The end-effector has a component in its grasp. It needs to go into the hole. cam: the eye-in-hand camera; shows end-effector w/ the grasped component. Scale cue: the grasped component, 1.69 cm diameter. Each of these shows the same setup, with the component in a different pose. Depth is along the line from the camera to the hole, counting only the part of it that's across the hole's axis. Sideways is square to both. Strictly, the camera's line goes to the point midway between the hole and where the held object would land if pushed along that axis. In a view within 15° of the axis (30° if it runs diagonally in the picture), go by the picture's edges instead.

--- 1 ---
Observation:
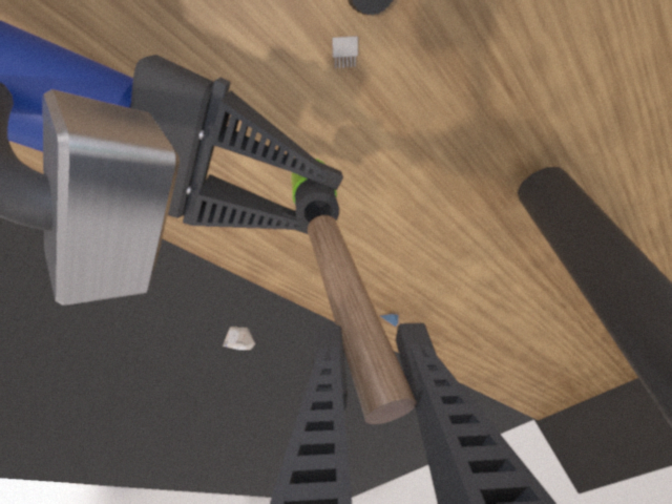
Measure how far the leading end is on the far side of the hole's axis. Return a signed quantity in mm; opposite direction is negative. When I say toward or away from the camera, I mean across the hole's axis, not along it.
-5
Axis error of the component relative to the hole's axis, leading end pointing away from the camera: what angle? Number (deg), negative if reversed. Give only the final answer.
-5
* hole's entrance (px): [318, 212]

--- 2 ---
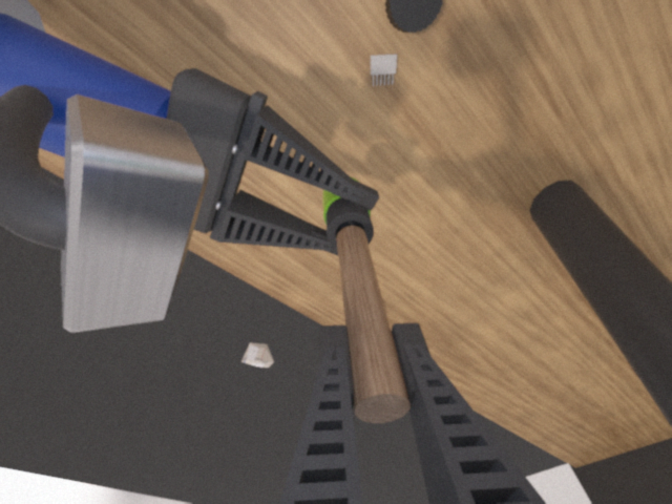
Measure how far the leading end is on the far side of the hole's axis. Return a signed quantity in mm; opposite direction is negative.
0
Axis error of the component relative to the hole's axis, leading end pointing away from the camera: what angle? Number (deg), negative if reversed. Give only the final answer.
0
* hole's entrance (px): [350, 233]

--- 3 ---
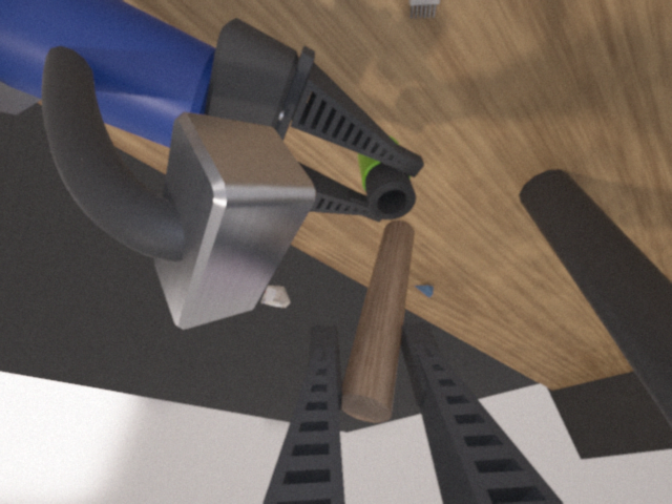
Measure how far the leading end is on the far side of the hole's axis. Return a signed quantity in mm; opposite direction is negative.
6
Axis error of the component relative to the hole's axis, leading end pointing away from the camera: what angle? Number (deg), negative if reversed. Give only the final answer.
13
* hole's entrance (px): [392, 202]

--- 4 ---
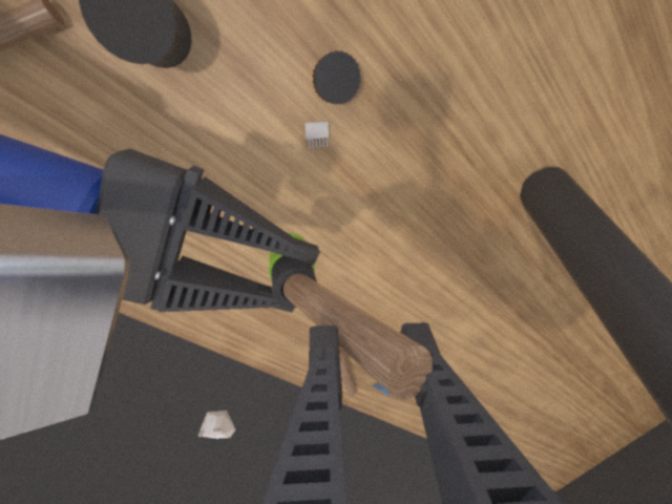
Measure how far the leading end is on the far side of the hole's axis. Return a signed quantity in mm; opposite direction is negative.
-5
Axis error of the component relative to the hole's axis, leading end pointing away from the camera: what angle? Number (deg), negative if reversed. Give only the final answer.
13
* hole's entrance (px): [295, 289]

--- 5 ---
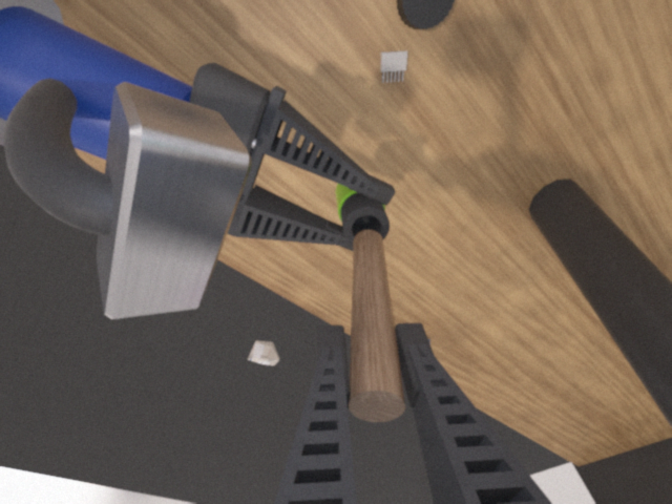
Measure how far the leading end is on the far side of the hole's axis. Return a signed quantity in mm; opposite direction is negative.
5
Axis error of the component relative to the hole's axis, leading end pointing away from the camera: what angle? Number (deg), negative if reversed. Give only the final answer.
4
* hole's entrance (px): [366, 228]

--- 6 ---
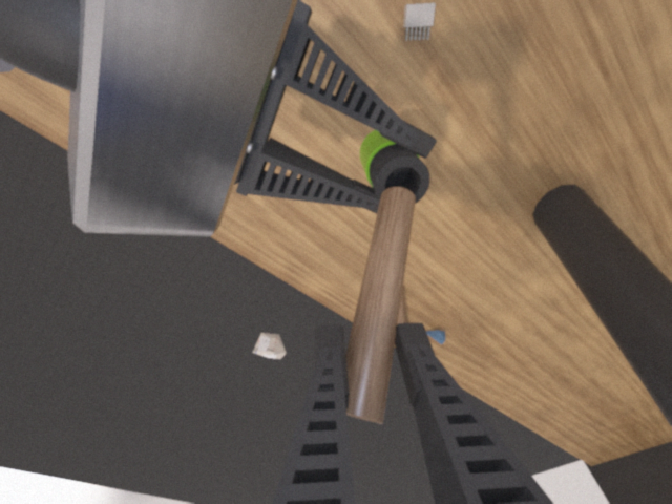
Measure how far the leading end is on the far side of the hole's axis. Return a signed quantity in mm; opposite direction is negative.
3
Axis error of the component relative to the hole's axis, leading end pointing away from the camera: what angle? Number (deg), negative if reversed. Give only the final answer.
-12
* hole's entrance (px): [402, 184]

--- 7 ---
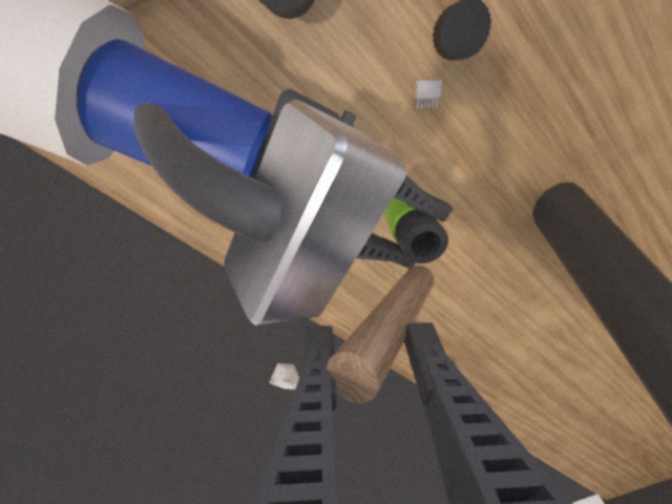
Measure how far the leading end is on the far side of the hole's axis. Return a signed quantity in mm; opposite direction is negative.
9
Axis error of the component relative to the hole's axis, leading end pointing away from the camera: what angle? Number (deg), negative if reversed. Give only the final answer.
29
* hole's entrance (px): [426, 244]

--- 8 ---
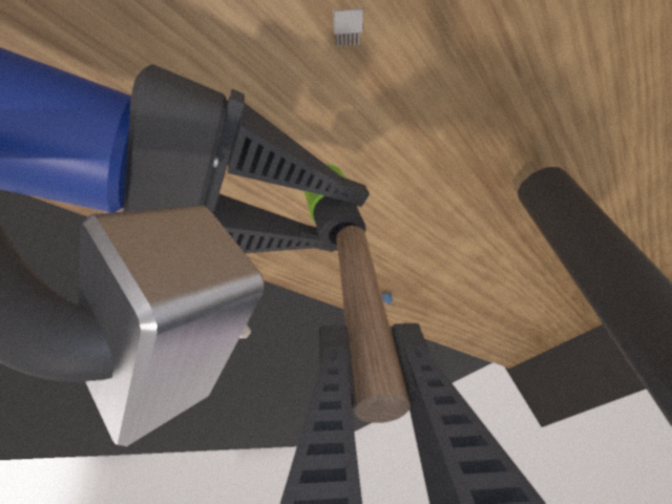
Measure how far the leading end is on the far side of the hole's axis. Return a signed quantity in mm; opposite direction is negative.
1
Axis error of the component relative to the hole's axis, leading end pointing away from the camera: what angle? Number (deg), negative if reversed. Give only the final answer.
13
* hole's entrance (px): [343, 234]
